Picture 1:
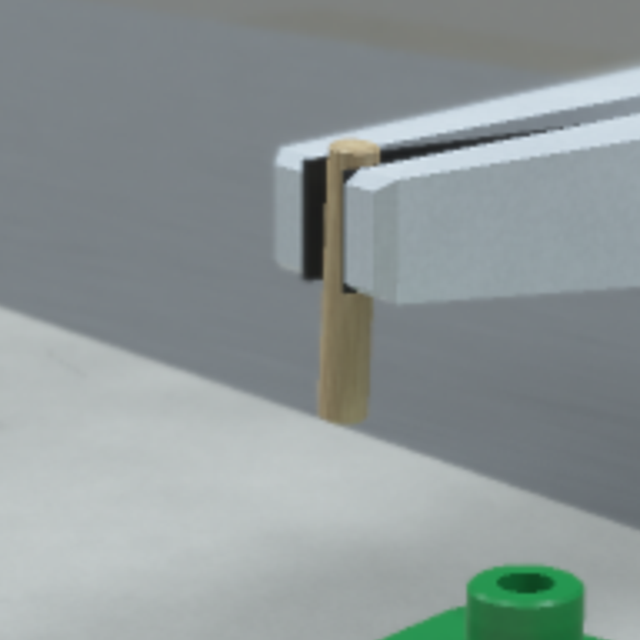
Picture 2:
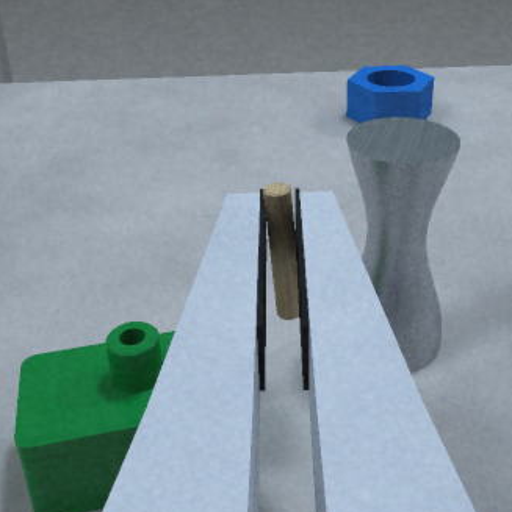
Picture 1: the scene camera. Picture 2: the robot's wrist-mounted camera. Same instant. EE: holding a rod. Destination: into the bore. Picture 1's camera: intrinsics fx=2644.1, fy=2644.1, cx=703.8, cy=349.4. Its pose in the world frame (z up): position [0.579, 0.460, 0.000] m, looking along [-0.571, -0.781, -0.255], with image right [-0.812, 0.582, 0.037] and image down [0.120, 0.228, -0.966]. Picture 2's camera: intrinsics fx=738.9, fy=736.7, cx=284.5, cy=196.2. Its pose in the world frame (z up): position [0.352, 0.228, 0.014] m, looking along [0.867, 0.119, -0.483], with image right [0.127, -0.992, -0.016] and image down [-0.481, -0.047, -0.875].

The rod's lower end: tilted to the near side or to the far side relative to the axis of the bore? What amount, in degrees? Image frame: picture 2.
Near side, 1°
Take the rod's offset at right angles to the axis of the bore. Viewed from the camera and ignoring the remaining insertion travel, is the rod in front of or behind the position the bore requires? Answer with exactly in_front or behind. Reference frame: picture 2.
in_front
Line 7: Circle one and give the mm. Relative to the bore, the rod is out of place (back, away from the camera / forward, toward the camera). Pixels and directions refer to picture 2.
Forward, toward the camera, 6.9 mm
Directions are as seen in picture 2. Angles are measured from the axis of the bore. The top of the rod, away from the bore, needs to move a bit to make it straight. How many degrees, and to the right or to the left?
4° to the right
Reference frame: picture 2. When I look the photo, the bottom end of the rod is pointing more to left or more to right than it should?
right
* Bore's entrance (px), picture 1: (525, 582)
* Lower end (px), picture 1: (343, 417)
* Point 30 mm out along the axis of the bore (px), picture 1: (532, 250)
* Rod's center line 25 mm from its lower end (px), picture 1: (353, 166)
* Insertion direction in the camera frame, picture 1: [-0.04, 0.97, 0.25]
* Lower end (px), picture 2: (289, 313)
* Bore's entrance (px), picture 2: (132, 336)
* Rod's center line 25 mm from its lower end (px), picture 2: (277, 198)
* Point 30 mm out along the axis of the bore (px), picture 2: (112, 204)
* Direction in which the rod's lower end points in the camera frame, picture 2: [0.08, 0.87, 0.48]
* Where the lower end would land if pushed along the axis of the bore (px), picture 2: (290, 343)
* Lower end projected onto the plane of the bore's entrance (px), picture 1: (342, 489)
